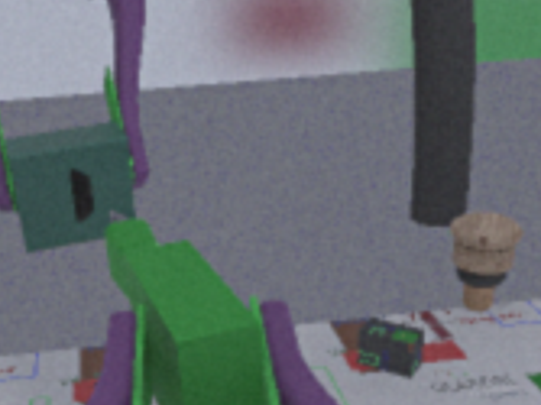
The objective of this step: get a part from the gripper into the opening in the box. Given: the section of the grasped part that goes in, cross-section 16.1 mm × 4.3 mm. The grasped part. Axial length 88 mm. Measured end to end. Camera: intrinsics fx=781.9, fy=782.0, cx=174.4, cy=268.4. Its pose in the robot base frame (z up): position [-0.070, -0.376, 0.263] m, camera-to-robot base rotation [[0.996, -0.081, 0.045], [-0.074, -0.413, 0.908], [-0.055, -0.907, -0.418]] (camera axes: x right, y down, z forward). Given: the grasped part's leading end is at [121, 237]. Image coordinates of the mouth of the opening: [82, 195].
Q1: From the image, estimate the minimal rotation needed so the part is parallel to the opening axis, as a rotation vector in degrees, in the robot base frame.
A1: [8, 2, 0]
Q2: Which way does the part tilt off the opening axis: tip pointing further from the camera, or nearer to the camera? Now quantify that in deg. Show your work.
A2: If it were straight, the part would be seen about 29° from end-on
It's seen about 21° from end-on
Its tail end leans 29 - 21 = 8° nearer to the camera, so its tip points further from the camera
=> Further, 8 degrees
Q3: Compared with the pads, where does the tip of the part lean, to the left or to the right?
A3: Left
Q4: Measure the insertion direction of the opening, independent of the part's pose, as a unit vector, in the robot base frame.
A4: [-0.19, 0.98, 0.09]
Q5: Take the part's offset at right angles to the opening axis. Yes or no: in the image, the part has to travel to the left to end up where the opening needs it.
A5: Yes
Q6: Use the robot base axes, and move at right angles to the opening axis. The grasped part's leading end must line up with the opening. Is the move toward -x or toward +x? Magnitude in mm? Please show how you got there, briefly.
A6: Move to the right ≈ -5.0 mm, along [0.94, 0.15, 0.30]
Move further from the camera ≈ 2.4 mm, along [0.28, 0.14, -0.95]
x: -5.0 × 0.94 + 2.4 × 0.28 = -4.0 mm
=> -x, 4.0 mm
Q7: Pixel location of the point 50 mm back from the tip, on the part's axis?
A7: [167, 312]
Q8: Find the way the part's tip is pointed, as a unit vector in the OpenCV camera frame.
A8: [-0.25, -0.34, 0.91]
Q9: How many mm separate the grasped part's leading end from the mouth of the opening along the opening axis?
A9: 38.4 mm
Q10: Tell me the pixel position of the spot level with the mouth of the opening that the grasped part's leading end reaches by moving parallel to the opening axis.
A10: [94, 181]
